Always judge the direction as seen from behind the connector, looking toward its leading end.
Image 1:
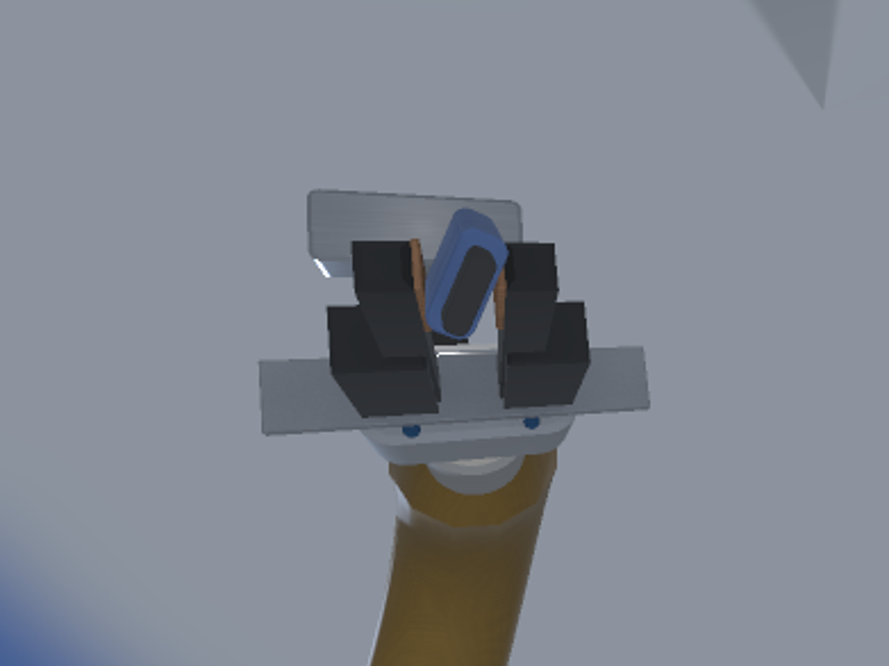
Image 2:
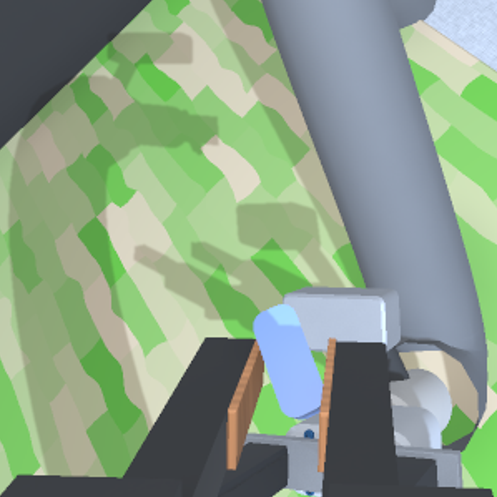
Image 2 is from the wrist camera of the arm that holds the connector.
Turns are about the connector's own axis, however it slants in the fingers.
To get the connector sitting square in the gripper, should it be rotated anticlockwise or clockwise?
Clockwise
